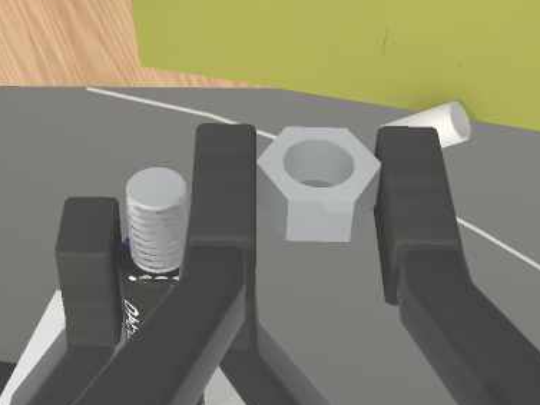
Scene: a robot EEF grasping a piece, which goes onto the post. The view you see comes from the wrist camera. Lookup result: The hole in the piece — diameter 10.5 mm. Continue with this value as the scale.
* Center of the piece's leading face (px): x=314, y=203
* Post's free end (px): x=155, y=186
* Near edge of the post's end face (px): x=153, y=207
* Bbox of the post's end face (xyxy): [125, 166, 185, 207]
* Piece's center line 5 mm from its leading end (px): x=317, y=180
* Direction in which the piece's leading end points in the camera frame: [-0.01, 0.76, 0.65]
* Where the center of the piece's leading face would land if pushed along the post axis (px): x=313, y=218
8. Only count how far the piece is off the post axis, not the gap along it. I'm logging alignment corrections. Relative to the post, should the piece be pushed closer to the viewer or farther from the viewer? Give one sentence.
It should be pushed farther from the viewer.
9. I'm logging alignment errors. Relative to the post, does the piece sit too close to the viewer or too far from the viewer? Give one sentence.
It sits too close to the viewer.
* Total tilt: 0°
